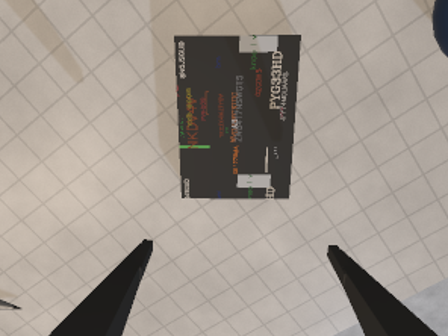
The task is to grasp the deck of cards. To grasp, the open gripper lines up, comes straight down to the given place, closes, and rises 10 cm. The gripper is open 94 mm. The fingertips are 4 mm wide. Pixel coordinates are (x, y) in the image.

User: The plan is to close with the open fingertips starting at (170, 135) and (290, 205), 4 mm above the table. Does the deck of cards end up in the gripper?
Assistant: No
